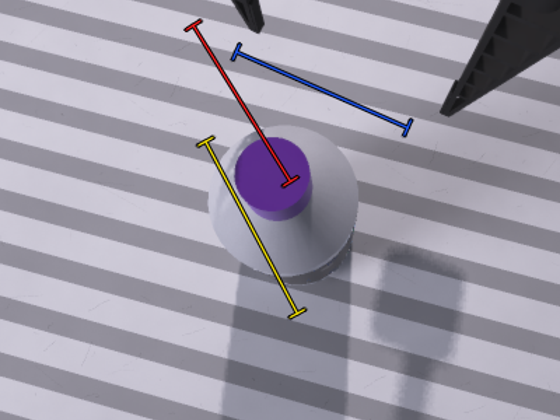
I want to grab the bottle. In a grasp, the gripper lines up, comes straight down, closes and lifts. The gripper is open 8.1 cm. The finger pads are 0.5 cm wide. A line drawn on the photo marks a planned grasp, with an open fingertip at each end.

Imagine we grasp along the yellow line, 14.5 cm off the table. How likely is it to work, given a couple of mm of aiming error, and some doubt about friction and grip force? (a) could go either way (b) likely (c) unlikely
c
